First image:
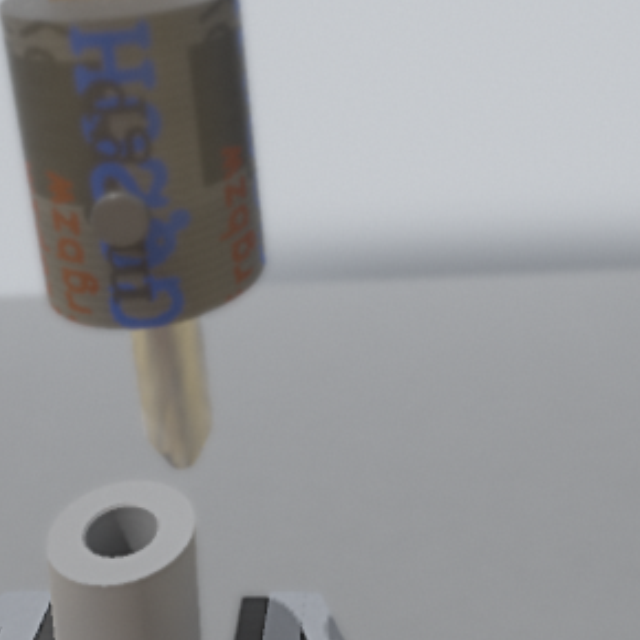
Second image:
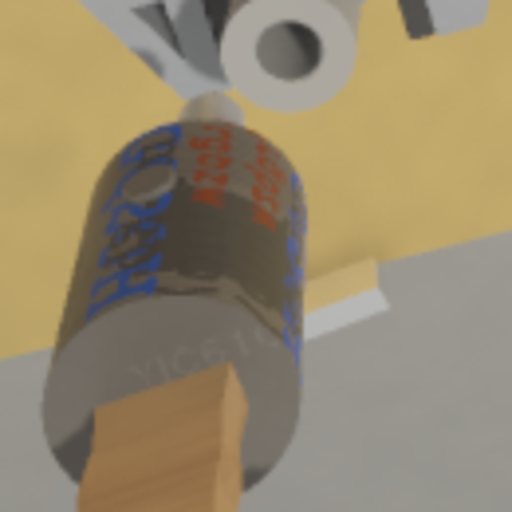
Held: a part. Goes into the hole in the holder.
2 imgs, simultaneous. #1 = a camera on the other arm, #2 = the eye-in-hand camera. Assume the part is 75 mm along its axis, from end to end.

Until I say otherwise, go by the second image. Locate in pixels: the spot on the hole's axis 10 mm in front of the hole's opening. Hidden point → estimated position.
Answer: (276, 124)

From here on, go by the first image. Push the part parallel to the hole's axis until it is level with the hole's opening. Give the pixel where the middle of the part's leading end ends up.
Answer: (188, 536)

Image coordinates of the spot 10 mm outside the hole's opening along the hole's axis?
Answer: (112, 404)

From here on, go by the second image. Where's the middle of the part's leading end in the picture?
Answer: (213, 103)

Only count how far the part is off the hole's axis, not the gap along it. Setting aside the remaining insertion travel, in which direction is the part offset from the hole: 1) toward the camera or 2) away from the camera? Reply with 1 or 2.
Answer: 2

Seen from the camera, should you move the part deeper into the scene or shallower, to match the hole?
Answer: Shallower

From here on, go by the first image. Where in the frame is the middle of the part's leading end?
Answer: (184, 460)

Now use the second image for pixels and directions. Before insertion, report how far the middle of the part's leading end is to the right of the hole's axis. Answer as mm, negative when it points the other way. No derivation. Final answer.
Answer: -4.5

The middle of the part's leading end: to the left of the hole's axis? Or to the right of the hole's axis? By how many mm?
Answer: Left, 4.5 mm

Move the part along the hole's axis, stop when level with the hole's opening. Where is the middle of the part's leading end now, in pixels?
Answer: (224, 60)

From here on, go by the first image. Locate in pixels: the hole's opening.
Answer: (121, 528)

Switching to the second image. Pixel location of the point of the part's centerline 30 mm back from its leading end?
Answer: (176, 376)

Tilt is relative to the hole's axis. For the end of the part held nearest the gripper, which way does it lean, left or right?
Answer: right

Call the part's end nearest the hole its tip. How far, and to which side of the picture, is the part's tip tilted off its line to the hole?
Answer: 3° to the left

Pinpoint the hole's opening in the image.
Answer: (288, 52)

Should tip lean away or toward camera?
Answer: toward

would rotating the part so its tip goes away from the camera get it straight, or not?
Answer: no

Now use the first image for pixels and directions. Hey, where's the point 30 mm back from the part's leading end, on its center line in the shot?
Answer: (126, 31)
